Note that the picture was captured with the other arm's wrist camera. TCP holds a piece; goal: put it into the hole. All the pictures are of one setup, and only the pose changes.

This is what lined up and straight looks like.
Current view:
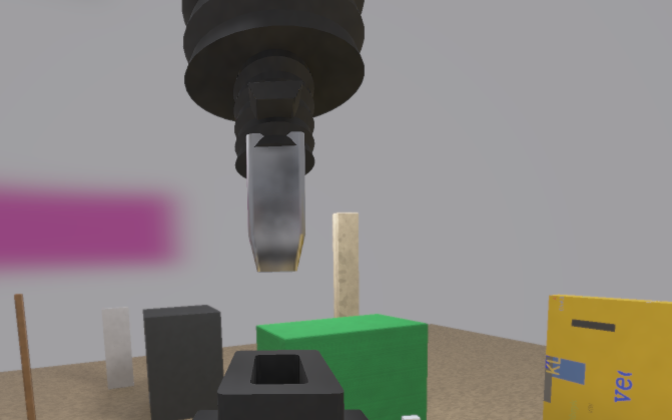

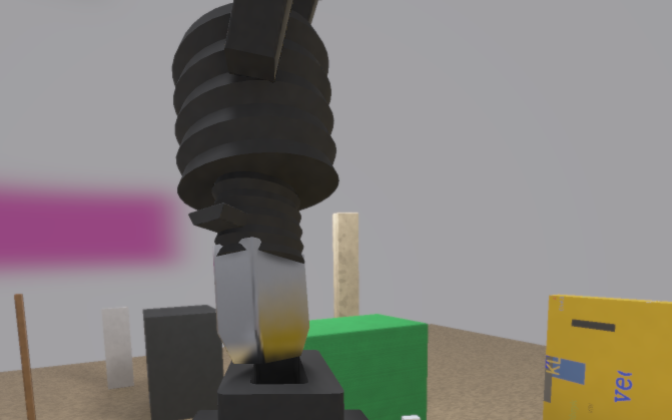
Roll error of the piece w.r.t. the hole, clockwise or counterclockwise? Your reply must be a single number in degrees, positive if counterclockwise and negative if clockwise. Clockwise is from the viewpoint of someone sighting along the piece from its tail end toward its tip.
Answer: -30
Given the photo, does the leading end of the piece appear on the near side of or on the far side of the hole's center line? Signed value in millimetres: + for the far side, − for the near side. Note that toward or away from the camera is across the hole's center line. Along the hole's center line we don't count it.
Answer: +1.0
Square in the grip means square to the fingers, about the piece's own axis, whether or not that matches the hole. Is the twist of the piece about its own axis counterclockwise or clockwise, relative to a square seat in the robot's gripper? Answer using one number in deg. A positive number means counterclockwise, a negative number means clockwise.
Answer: -29
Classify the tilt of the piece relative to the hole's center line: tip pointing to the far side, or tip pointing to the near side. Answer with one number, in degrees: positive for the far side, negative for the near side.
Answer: -9

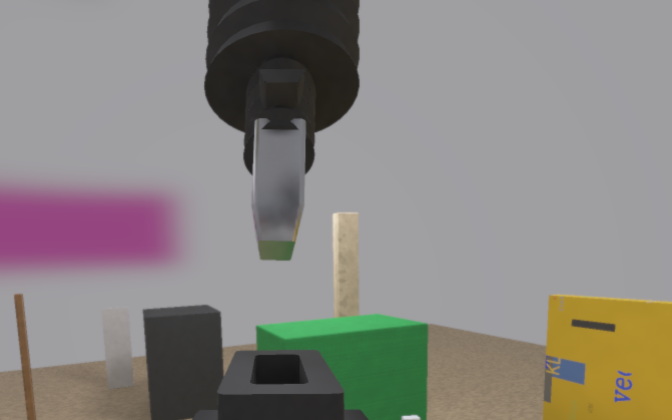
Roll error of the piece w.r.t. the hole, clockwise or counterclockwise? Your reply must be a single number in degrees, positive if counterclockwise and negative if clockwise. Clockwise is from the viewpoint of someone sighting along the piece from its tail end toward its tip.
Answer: 0
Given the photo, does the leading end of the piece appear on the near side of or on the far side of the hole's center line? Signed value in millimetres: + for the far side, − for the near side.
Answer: +6.5
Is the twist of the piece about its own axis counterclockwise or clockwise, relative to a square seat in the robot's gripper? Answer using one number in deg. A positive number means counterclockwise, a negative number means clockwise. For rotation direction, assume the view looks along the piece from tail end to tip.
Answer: -1
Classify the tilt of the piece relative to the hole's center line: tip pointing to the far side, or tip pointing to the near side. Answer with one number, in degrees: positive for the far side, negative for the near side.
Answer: -10

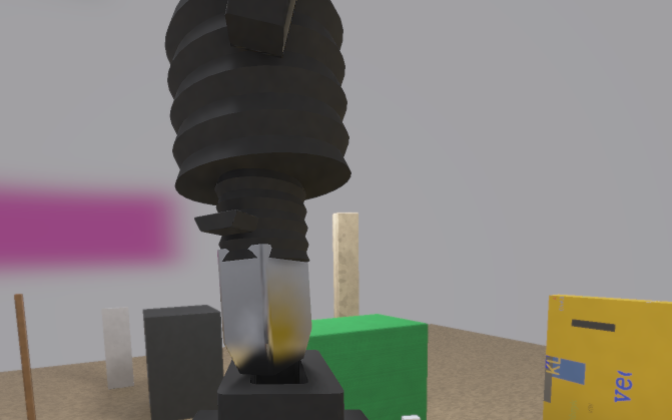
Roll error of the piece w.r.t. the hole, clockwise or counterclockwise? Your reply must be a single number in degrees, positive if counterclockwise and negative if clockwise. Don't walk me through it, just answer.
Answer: -25
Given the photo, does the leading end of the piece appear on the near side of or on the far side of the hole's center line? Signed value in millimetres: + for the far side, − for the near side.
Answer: -1.8
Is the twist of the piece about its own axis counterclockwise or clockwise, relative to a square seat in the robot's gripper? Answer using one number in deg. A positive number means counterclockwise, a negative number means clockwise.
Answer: -25
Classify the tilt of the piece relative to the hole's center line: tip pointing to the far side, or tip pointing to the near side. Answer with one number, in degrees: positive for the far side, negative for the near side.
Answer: -2

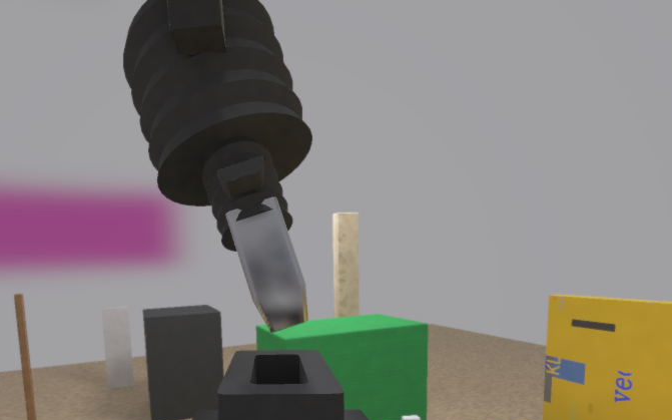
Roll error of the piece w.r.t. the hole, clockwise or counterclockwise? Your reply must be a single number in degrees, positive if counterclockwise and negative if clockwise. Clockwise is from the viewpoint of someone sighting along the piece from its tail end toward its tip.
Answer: +1
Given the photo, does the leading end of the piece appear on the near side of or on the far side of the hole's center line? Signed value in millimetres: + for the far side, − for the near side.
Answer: +0.4
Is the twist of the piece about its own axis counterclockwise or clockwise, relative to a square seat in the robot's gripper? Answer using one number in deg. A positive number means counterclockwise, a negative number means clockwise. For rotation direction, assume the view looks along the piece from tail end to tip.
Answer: +1
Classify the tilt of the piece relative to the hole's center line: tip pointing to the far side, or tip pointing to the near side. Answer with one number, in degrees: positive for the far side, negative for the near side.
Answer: -9

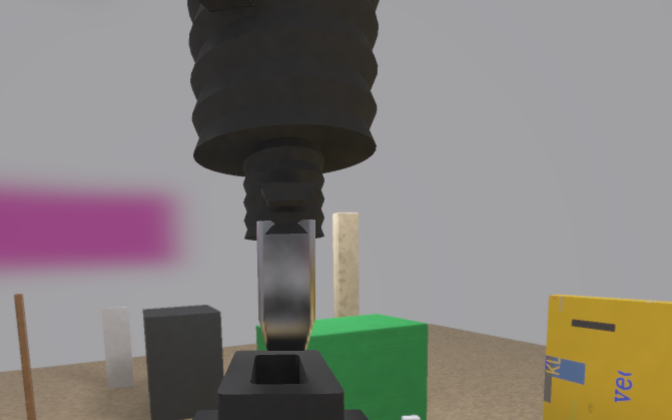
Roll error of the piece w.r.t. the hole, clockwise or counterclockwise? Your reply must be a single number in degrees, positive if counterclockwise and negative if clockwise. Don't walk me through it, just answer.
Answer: 0
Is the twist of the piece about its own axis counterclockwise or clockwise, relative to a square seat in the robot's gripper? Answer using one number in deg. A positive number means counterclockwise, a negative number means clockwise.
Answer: +28
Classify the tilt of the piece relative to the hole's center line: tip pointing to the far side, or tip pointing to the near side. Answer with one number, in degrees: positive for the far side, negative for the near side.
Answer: +3

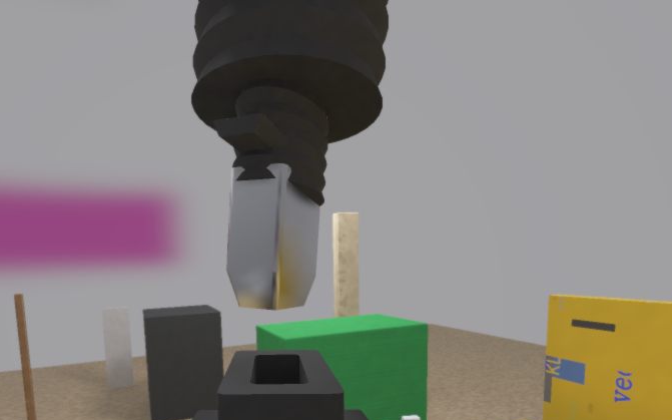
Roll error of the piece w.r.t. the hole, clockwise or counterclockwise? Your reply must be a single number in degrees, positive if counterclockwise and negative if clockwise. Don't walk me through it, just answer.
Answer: -22
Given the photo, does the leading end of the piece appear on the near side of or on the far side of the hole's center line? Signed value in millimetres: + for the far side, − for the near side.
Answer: -5.9
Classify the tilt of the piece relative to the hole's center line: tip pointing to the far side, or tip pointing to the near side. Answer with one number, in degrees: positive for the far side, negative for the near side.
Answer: -1

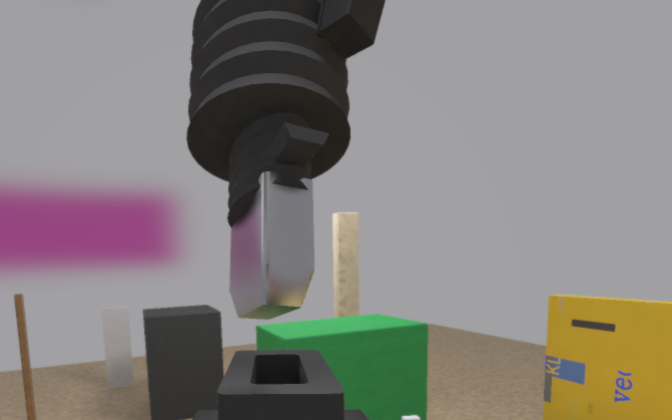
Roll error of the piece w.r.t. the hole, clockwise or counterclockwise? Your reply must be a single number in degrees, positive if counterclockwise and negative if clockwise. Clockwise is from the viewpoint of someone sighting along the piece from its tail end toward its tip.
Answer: +21
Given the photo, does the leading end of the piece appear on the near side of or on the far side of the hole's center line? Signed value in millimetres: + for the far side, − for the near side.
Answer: -4.7
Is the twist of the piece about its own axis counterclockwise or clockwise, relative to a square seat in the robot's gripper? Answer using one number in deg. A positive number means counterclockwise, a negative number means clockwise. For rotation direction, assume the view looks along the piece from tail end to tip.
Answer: -22
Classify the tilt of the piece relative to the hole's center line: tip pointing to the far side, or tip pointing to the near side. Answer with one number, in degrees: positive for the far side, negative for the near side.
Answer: -15
